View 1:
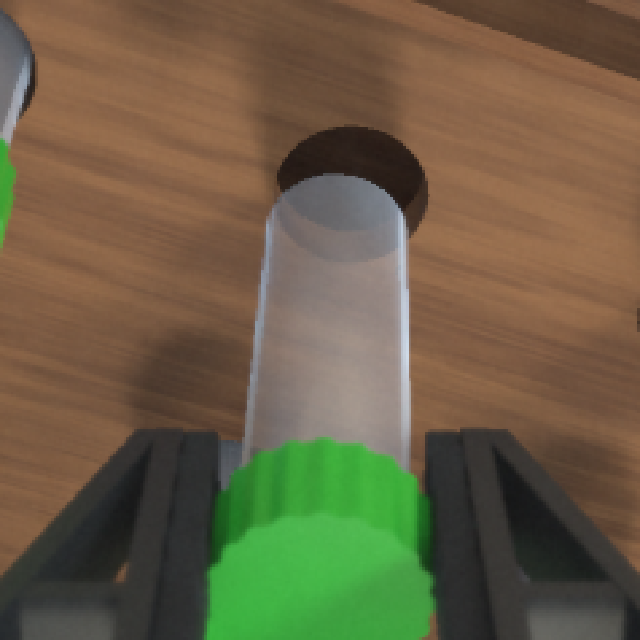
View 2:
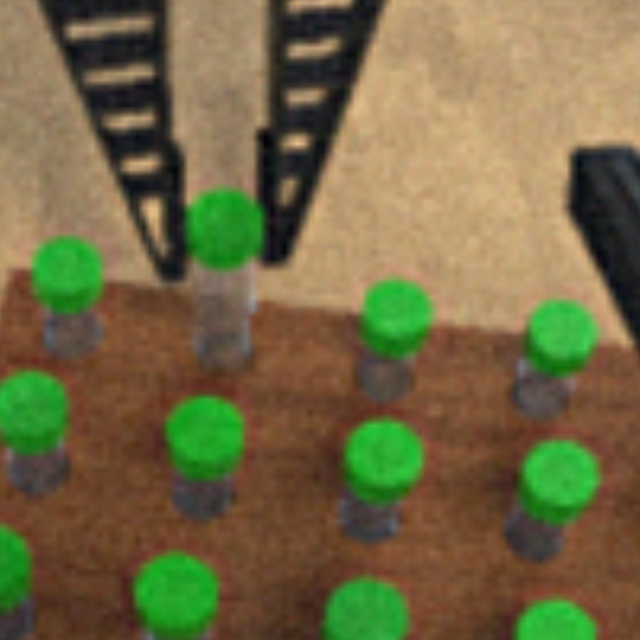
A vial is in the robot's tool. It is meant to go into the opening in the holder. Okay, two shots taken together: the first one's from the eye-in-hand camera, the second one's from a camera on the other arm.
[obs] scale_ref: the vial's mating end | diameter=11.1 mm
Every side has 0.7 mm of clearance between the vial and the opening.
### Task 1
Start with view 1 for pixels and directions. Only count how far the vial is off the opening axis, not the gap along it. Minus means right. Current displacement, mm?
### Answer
1.2 mm
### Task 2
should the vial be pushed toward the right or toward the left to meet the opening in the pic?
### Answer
toward the right
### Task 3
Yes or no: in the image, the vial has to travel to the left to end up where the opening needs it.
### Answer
No
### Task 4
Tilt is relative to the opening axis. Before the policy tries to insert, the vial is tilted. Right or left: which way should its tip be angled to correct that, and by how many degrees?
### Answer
Left, 2 degrees
